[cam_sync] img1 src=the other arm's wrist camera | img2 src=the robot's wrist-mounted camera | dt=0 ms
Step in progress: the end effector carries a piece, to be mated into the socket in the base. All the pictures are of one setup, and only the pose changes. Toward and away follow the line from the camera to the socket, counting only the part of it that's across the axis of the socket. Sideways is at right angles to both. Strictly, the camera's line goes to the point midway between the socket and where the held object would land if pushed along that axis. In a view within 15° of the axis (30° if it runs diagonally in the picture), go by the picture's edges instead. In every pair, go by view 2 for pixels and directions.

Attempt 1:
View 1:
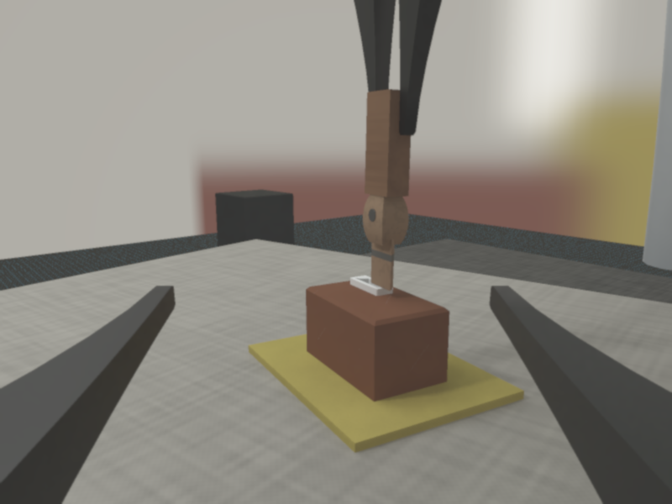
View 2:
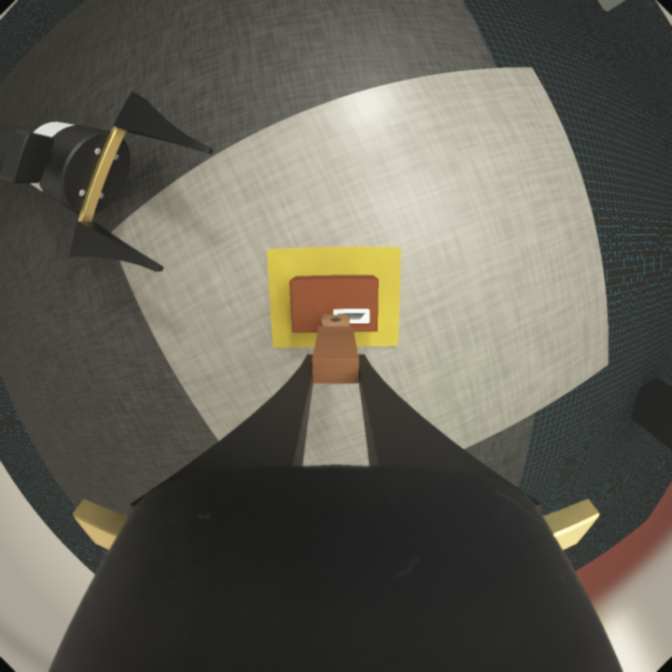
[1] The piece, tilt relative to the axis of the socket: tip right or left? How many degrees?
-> 0 deg
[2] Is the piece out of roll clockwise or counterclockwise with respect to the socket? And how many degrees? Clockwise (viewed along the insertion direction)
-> Clockwise, 1 deg
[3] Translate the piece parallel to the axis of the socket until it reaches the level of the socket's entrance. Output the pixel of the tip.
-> (335, 316)

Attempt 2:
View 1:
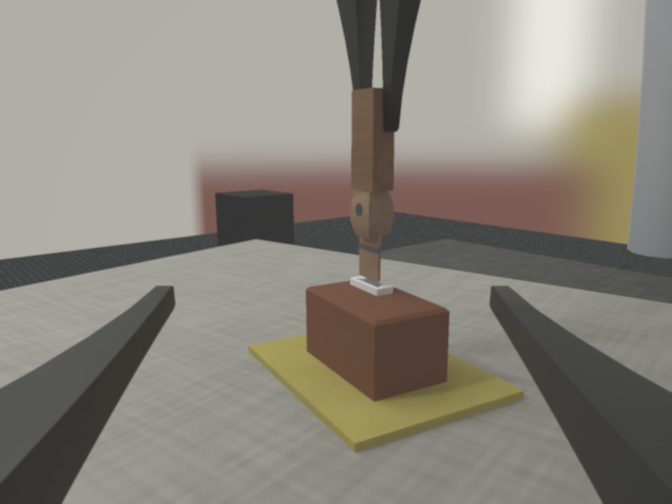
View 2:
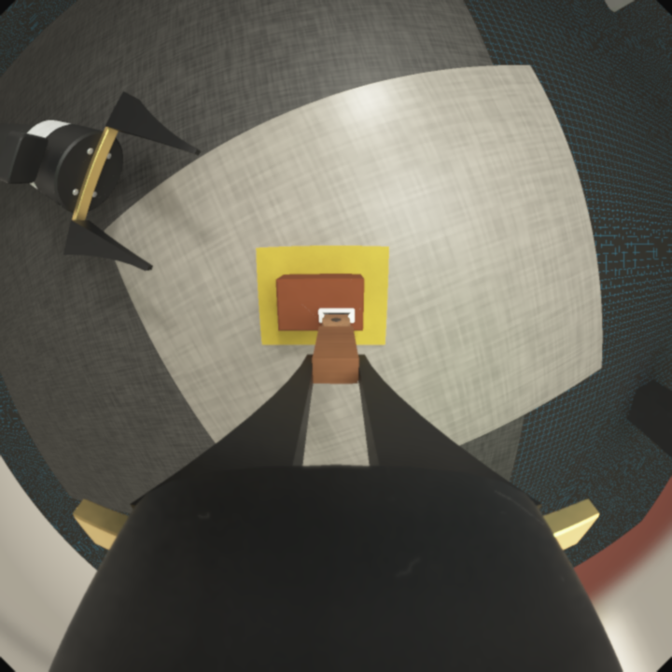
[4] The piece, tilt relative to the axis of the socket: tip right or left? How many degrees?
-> 0 deg
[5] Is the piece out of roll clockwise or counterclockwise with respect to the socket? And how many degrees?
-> 0 deg
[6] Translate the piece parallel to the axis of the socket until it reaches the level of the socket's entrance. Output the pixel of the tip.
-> (336, 315)

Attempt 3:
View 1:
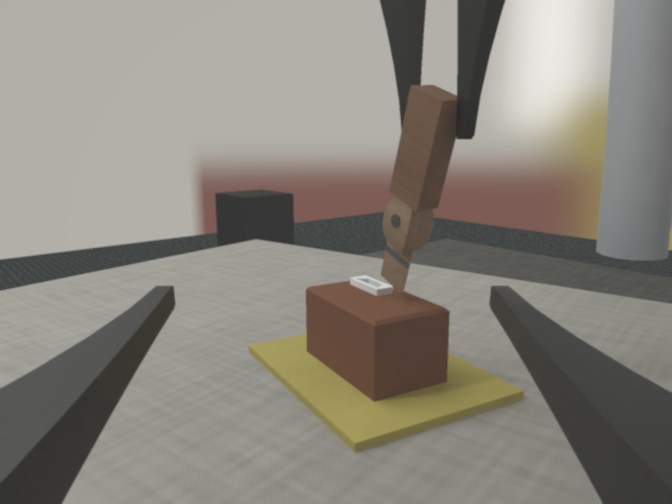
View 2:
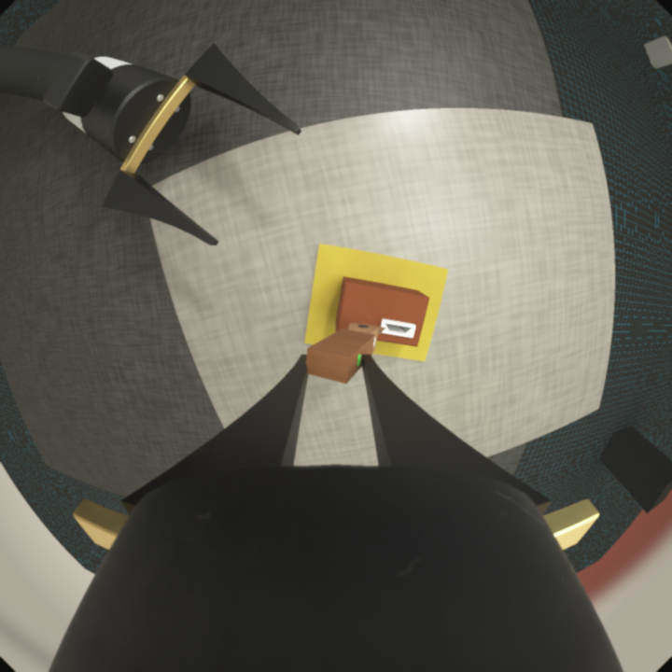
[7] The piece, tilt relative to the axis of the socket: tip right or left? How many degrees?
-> Right, 14 deg
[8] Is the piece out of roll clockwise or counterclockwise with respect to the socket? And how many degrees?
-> Counterclockwise, 4 deg
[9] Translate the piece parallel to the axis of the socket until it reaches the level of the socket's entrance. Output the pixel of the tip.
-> (374, 326)

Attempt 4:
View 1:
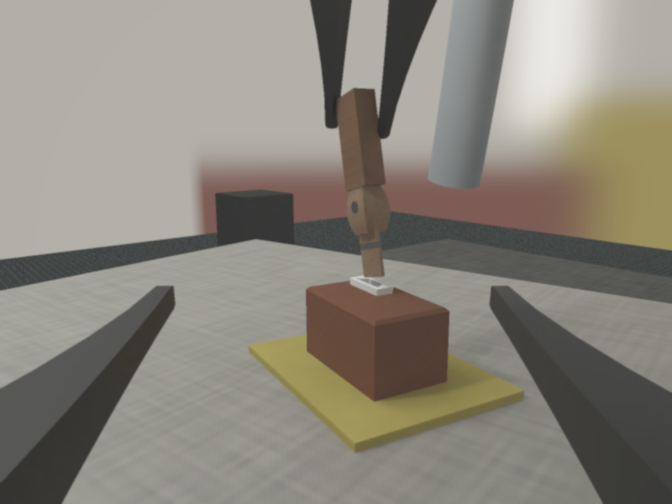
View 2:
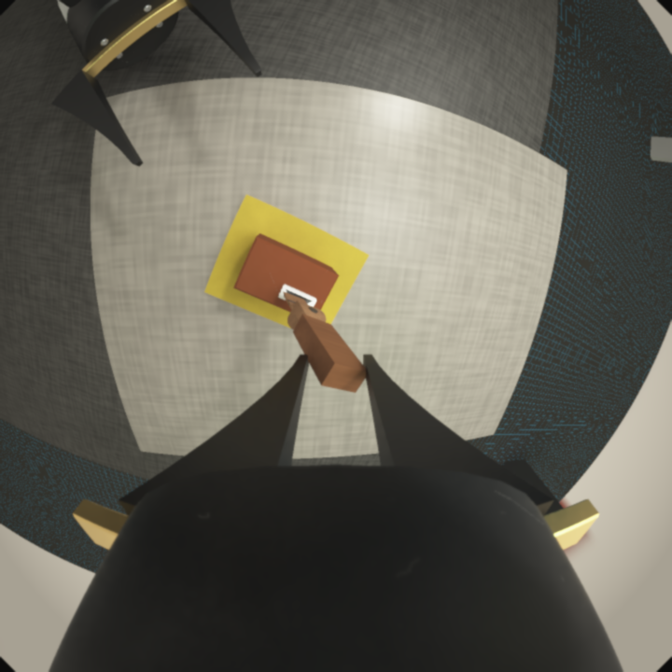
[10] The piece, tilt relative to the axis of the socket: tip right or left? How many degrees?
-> Left, 11 deg
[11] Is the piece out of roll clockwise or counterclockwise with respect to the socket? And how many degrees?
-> Clockwise, 1 deg
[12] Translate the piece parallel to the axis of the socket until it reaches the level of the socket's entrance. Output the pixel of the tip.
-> (292, 296)

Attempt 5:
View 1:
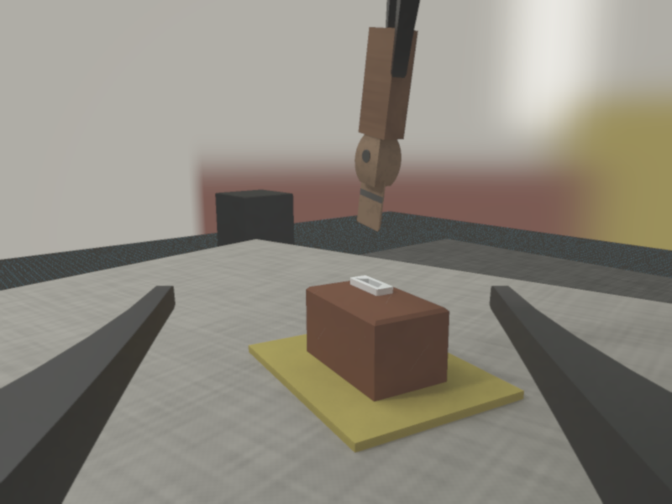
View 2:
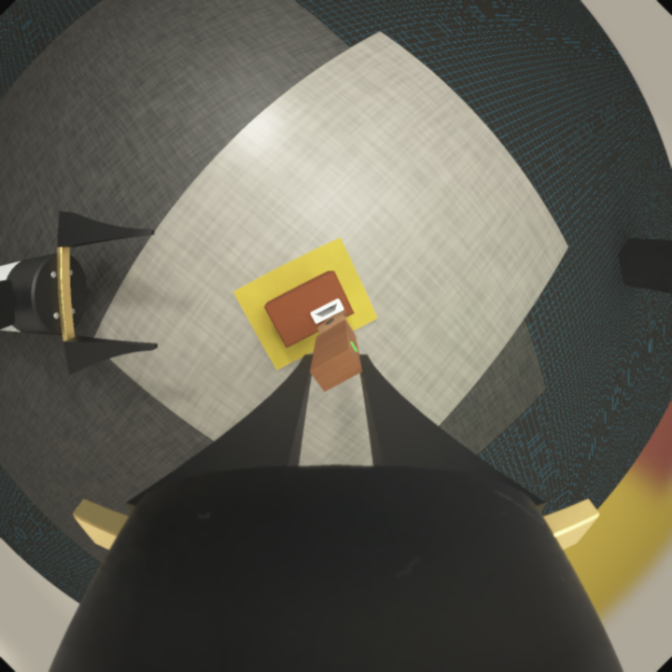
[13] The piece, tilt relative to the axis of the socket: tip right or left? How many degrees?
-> Right, 9 deg
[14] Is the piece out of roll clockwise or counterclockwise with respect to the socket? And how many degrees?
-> Counterclockwise, 6 deg
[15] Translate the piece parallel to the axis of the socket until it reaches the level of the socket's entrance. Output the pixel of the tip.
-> (330, 310)

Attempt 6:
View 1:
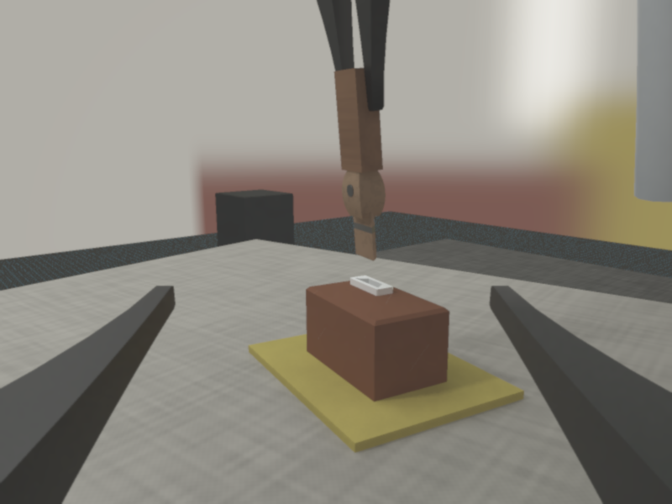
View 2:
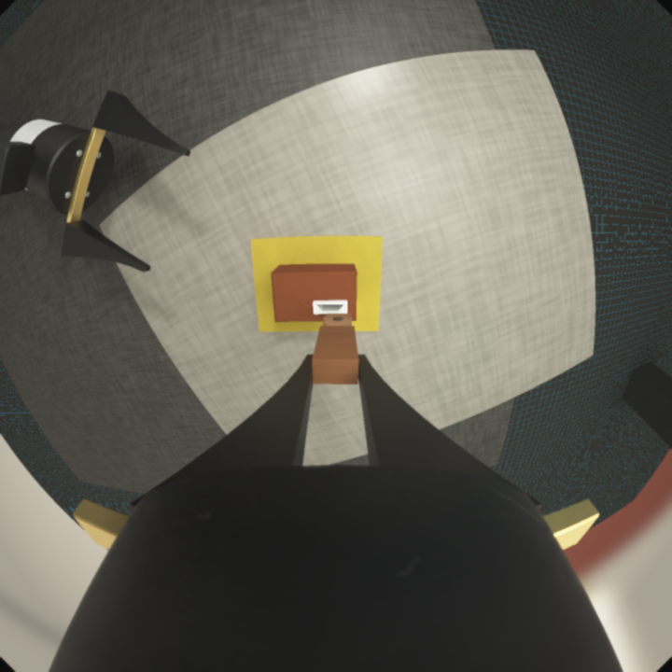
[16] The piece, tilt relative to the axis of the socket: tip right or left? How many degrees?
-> Right, 2 deg
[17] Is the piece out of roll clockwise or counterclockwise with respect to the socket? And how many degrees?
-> 0 deg
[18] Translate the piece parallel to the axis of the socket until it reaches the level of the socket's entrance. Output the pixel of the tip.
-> (338, 309)
